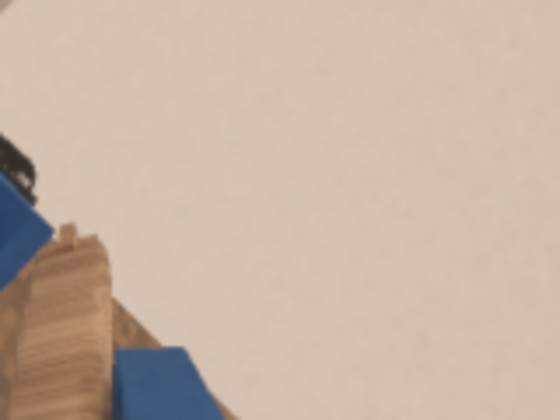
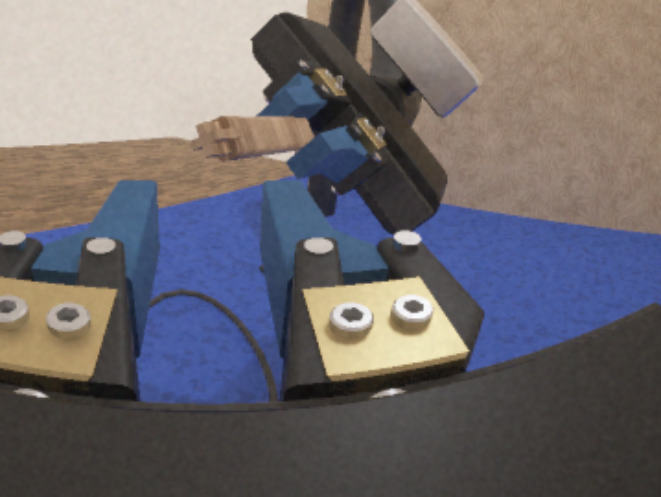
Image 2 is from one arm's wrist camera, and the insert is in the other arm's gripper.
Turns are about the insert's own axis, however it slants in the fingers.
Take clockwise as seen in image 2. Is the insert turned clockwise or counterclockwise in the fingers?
clockwise
